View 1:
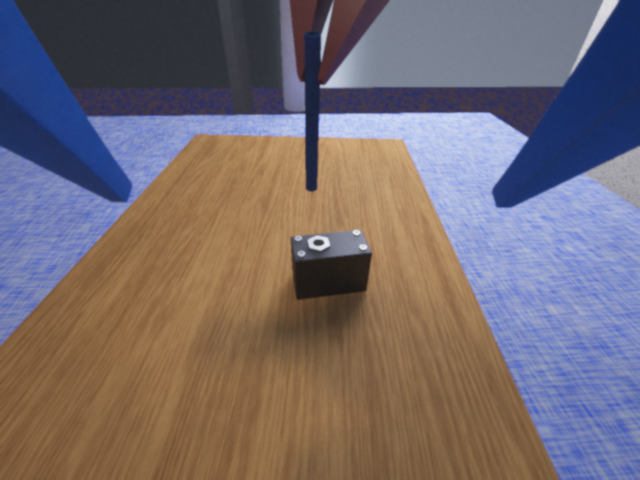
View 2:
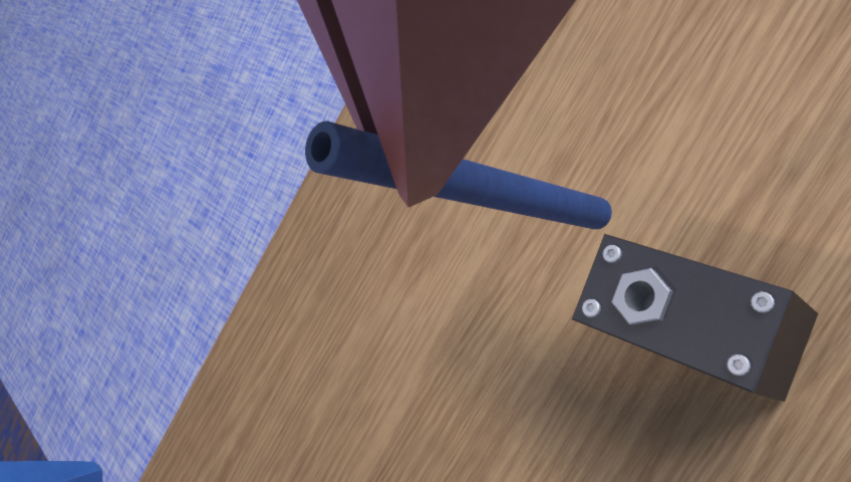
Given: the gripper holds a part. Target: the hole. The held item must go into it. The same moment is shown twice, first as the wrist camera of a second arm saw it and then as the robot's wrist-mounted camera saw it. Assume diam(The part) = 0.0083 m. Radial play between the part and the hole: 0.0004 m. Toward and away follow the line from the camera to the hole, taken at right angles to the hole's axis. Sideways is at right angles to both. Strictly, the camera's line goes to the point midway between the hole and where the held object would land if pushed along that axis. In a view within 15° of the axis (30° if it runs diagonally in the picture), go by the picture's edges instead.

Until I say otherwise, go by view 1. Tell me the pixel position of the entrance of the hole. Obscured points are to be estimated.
(318, 242)
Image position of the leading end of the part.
(311, 187)
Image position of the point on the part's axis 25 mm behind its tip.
(311, 156)
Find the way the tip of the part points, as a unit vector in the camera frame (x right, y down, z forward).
[-0.03, 0.66, 0.75]
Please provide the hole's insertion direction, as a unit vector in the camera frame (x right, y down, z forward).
[-0.01, 0.77, 0.63]
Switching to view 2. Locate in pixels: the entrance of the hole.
(639, 296)
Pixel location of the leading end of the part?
(596, 213)
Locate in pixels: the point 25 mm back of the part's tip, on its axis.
(544, 200)
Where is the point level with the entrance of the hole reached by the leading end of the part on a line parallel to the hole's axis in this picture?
(648, 246)
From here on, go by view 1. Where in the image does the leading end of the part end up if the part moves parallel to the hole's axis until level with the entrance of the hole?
(311, 231)
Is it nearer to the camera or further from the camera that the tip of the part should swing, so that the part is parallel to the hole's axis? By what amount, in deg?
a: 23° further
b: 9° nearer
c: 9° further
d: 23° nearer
b
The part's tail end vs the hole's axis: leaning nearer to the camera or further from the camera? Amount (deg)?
9° nearer
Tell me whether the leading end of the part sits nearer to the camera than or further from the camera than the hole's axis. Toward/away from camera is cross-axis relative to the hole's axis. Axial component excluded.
further
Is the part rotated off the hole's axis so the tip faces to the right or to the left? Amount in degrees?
1° left
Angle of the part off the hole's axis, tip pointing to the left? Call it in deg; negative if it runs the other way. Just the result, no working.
1
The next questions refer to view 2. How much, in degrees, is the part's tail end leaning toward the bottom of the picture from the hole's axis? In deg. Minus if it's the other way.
9
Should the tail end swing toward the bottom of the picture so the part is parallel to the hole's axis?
no
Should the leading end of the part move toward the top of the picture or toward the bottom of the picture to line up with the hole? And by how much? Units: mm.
14 mm down
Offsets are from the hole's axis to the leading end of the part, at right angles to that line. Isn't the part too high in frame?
Yes
